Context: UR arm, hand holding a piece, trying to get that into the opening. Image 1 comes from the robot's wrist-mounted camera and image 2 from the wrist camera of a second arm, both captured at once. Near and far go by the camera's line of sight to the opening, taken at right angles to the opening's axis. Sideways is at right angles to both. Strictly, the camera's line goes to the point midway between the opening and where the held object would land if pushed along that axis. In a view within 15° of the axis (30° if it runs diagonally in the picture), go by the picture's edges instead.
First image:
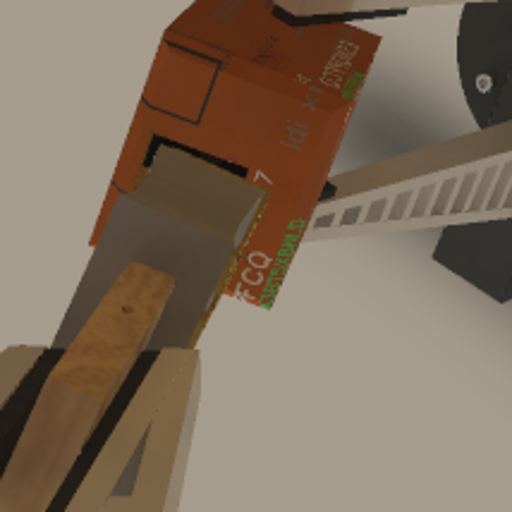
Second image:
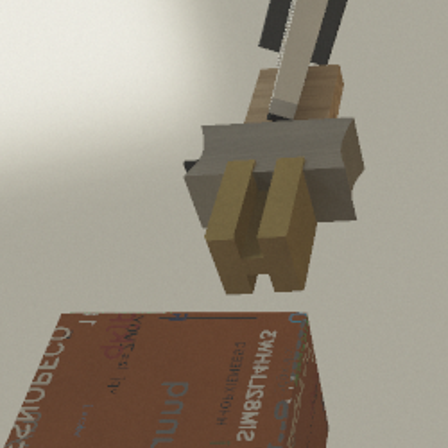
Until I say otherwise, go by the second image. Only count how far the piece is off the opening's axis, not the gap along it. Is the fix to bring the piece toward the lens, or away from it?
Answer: Away from the lens, 7.6 mm.
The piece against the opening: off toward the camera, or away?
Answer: toward the camera
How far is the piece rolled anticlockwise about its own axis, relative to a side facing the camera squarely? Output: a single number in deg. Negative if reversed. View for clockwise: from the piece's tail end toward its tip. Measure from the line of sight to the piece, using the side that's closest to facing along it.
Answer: -23
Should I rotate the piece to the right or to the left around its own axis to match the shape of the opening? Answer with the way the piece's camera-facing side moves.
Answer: Right
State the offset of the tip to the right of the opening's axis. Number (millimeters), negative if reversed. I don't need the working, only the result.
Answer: 6.0
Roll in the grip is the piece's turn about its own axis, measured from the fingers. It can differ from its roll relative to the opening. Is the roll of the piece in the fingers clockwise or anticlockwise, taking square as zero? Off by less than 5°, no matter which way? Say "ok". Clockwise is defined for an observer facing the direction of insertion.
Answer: Clockwise
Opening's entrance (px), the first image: (185, 194)
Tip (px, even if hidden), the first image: (202, 212)
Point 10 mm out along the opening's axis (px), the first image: (165, 223)
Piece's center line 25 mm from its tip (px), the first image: (144, 303)
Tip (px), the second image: (254, 266)
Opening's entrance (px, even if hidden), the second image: (186, 376)
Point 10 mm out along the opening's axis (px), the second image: (200, 328)
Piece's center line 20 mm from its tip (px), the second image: (274, 188)
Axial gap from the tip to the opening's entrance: 19.3 mm
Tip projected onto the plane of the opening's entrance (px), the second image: (232, 356)
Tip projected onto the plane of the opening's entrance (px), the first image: (237, 157)
